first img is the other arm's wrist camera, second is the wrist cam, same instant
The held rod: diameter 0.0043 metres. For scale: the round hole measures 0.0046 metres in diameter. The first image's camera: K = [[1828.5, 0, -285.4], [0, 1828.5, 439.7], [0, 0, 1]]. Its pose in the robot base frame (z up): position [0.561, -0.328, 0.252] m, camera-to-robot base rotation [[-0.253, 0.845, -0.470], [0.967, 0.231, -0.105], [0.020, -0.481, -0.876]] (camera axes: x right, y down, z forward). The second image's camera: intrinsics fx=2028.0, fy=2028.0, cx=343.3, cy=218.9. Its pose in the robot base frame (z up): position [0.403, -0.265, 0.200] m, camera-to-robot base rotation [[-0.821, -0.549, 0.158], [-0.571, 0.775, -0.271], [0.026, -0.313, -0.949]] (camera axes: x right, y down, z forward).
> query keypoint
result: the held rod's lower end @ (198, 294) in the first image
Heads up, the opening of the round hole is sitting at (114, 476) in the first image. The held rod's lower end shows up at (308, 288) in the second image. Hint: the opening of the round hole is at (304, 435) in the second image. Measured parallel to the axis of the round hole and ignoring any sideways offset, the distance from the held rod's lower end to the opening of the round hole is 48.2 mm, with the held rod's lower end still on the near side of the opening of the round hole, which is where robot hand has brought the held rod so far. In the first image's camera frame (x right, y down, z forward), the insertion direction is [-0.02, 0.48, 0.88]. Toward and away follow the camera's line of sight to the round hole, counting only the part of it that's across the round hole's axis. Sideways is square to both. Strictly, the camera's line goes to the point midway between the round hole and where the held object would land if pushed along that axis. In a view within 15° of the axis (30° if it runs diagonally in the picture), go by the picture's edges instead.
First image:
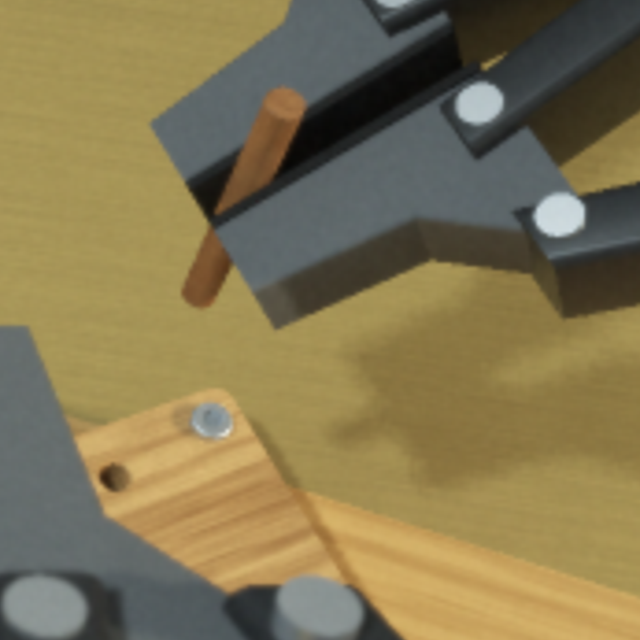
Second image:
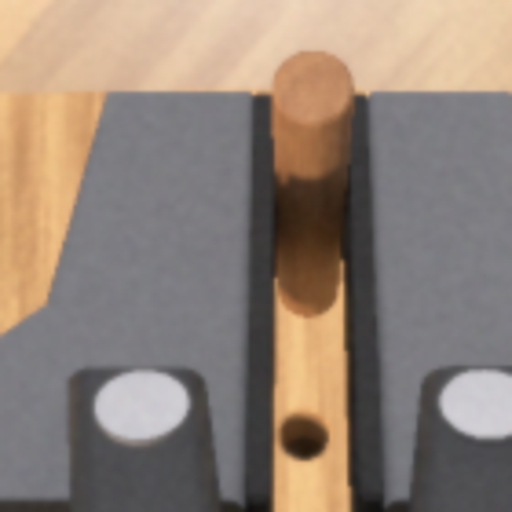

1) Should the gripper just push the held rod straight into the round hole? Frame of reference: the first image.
Yes. It's lined up and straight, so guide it straight in.
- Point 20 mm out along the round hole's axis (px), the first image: (146, 408)
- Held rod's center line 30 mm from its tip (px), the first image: (267, 142)
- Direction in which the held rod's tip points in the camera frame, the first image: [-0.02, 0.48, 0.88]
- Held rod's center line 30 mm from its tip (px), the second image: (311, 133)
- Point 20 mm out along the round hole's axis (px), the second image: (306, 383)
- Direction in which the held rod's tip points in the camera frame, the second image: [-0.02, 0.32, 0.95]
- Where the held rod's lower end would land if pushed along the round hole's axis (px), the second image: (303, 435)
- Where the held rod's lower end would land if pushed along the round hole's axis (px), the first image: (115, 476)
